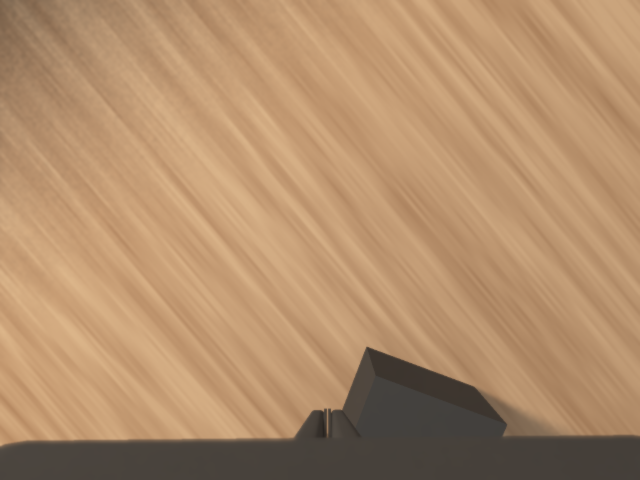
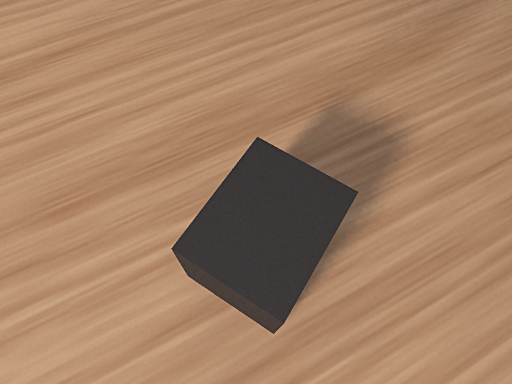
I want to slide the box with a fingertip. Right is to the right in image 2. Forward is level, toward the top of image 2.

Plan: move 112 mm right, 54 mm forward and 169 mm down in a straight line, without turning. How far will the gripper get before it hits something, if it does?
About 124 mm
